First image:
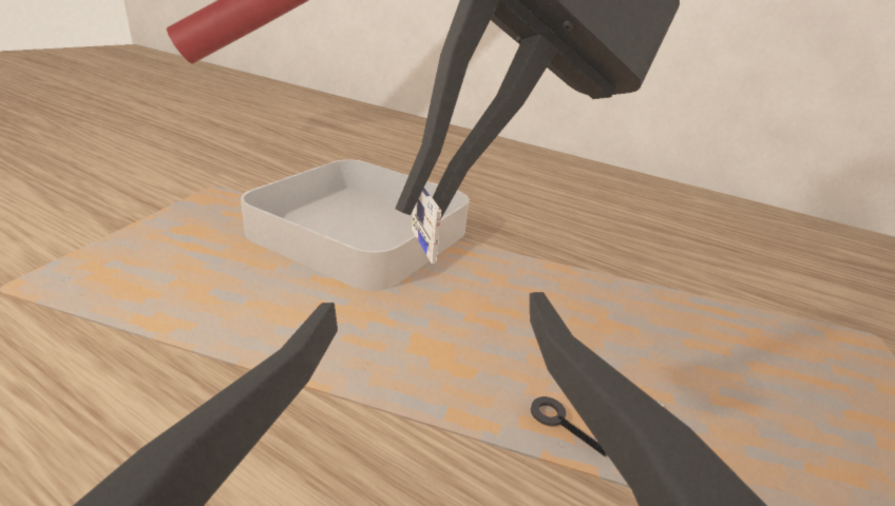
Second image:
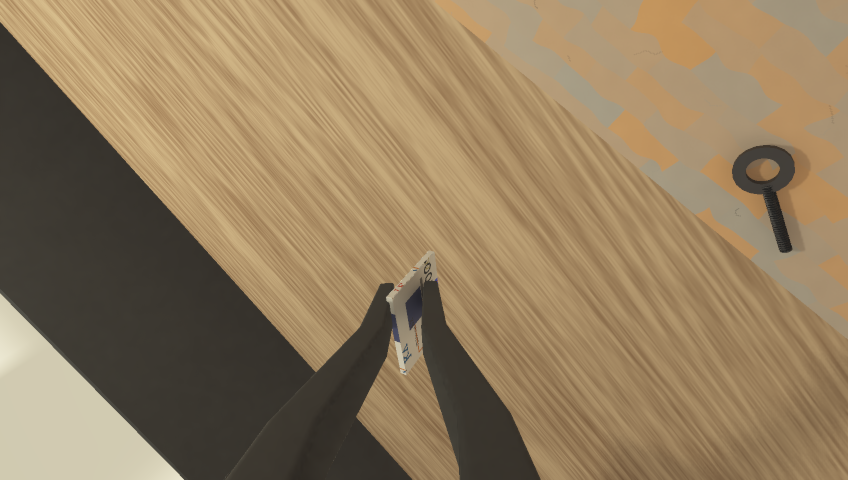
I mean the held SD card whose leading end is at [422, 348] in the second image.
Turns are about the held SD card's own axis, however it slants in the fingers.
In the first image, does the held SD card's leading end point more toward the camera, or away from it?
toward
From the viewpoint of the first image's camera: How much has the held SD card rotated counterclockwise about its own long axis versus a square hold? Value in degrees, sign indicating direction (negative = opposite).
30.4
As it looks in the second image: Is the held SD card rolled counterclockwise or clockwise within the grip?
clockwise
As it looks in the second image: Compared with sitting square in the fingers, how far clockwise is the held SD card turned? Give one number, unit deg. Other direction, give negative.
30.4
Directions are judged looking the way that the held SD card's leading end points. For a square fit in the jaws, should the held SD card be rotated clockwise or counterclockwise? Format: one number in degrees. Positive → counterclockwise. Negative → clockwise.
30.4
